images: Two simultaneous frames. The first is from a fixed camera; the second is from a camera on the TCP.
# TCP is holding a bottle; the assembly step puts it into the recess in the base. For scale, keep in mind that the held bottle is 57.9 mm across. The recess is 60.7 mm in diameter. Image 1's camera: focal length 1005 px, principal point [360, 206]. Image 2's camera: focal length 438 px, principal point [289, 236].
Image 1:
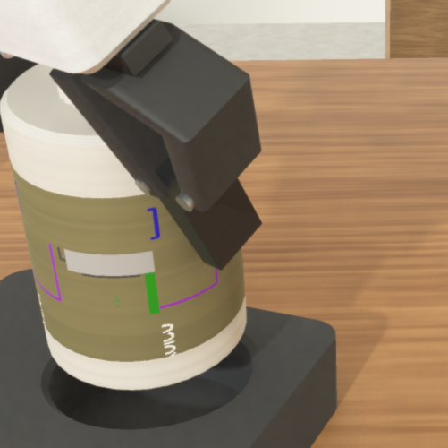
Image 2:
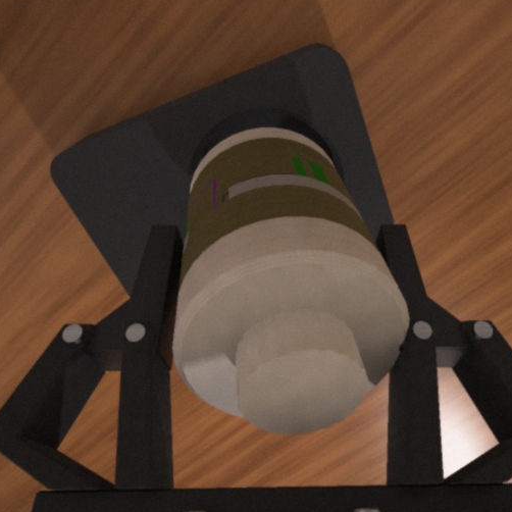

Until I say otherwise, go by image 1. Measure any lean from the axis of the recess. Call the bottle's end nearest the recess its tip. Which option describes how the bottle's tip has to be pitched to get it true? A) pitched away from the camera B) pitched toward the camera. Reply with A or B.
B
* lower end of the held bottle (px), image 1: [149, 327]
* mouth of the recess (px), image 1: [152, 365]
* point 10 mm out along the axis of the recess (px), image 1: [149, 336]
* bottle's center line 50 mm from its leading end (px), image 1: [129, 183]
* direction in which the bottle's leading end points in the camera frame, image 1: [-0.01, 0.85, 0.53]
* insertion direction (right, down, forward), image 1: [0.01, 0.92, 0.39]
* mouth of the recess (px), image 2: [266, 187]
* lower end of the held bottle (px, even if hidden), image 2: [265, 197]
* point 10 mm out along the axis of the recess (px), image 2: [266, 196]
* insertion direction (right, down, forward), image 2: [-0.02, -0.46, 0.89]
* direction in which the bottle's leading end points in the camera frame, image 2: [-0.14, -0.55, 0.83]
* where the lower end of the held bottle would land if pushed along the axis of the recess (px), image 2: [266, 186]
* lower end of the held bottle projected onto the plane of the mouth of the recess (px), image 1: [153, 365]

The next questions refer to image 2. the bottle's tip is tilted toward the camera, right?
yes

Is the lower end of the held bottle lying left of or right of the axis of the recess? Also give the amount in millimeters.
0.0 mm
